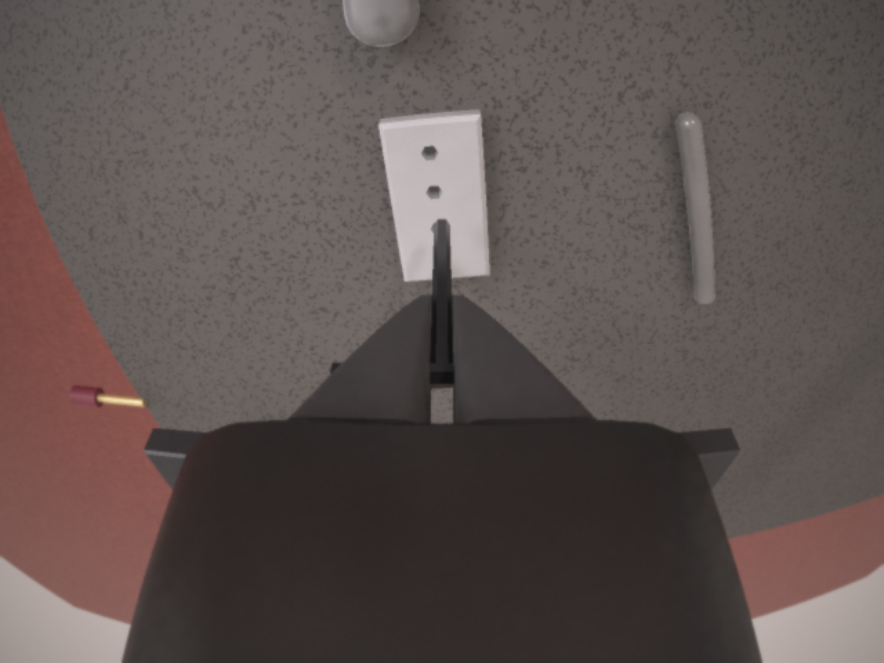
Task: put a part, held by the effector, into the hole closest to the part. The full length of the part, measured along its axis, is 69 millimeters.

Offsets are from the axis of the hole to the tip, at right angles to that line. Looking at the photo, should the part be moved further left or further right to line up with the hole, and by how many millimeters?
Further left, 2.7 mm
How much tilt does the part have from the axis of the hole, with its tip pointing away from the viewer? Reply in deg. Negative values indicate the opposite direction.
0
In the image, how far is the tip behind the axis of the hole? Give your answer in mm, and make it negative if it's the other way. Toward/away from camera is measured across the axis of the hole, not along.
3.9
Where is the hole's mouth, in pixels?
(434, 192)
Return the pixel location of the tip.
(441, 224)
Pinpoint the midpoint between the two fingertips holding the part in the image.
(441, 306)
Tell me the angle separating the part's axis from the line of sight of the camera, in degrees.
28°
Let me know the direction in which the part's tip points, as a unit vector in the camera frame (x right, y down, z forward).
[0.00, -0.65, 0.76]
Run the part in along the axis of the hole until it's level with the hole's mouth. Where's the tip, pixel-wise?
(441, 202)
